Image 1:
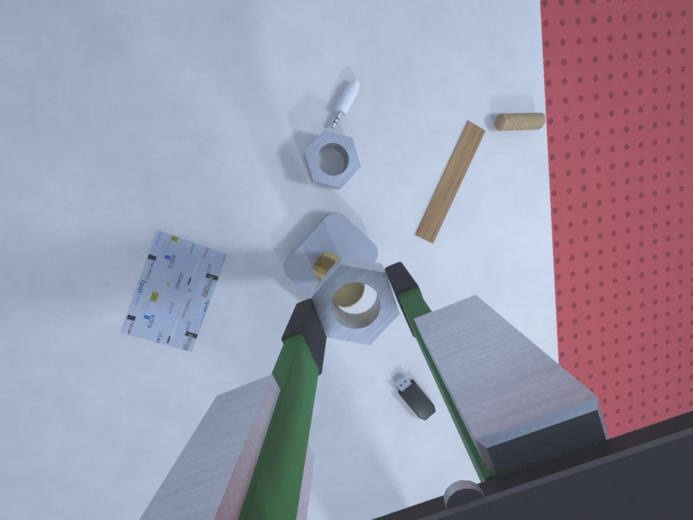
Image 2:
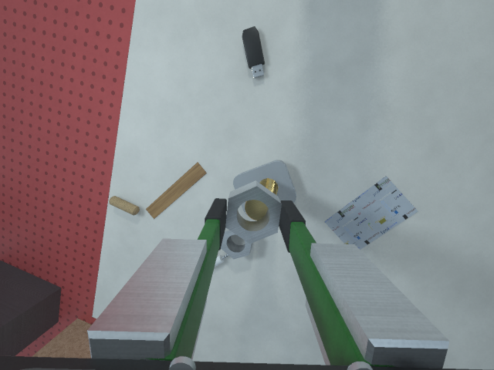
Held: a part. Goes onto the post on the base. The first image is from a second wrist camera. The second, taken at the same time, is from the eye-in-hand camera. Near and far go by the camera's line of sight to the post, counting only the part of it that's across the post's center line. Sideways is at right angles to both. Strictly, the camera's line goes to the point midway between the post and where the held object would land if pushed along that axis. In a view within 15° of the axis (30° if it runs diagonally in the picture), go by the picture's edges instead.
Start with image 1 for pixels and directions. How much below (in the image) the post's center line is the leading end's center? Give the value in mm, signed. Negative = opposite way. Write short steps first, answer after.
Leading end at (354, 293), post at (345, 288)
Gap along the axis ≈ 7.5 mm
Pushed straight on, it lands at (352, 290)
Its miss has a component of 2.4 px toward the bottom of the picture
Scale that way ≈ 1.71 px/mm
Offset = 2.4 / 1.71 = 1.4 mm
Final answer: 1.4
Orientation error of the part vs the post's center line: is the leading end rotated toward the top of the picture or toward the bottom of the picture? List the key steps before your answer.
Leading end at (354, 293)
20 mm back along its center line: (355, 305)
If it were straight, that would be at (363, 302)
The difference has a component of 3.1 px toward the bottom of the picture
At about 1.97 px/mm, that's 3.1 / 1.97 = 1.6 mm
Its tail end leans asin(1.6 / 20) = 5° that way, so its leading end points toward the top of the picture
Final answer: up
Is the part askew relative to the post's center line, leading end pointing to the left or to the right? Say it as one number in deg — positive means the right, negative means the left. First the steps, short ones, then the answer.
Leading end at (354, 293)
20 mm back along its center line: (355, 305)
If it were straight, that would be at (363, 302)
The difference has a component of 7.1 px to the left
At about 1.98 px/mm, that's 7.1 / 1.98 = 3.6 mm
Its tail end leans asin(3.6 / 20) = 10° that way, so its leading end points to the right
Final answer: 10
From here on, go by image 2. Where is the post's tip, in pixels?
(257, 208)
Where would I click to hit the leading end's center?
(252, 207)
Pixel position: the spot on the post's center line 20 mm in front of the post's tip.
(253, 216)
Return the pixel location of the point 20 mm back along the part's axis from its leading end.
(253, 215)
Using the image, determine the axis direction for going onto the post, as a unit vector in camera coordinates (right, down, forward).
[0.20, -0.20, 0.96]
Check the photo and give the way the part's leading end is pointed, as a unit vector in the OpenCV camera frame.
[0.00, -0.21, 0.98]
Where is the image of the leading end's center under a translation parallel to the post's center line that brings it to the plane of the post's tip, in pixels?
(254, 204)
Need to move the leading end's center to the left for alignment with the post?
no
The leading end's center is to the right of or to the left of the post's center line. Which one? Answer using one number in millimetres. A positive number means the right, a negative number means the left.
-4.1
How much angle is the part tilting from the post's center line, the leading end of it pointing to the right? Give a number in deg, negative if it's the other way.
-10
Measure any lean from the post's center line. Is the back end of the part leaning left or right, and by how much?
Right, 10°
